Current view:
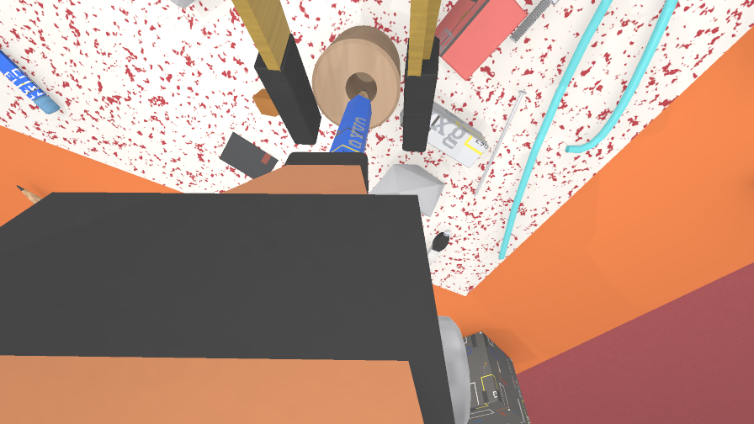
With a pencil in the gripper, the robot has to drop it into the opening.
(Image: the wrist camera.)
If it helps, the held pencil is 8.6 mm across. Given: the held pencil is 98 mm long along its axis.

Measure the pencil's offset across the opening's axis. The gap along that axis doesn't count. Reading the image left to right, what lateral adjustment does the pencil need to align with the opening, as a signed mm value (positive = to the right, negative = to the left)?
-1.6 mm

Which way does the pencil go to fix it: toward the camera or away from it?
Away from the camera, 7.9 mm.
